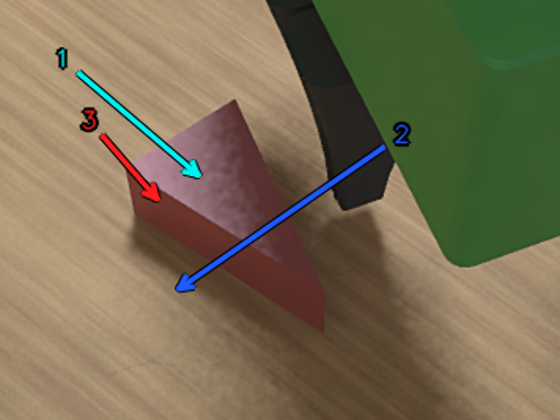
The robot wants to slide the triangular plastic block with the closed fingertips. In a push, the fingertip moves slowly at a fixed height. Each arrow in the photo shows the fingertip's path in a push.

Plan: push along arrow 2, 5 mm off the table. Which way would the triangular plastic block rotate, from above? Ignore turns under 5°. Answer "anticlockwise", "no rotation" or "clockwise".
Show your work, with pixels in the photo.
The push goes from [383, 147] to [179, 288].
In the photo, it goes mostly left.
The center of mass is at [228, 206]. Projected to the push's height, it's at [230, 218].
The push's line passes below the center of mass.
Pushing left, below the center of mass, turns it clockwise.
Answer: clockwise
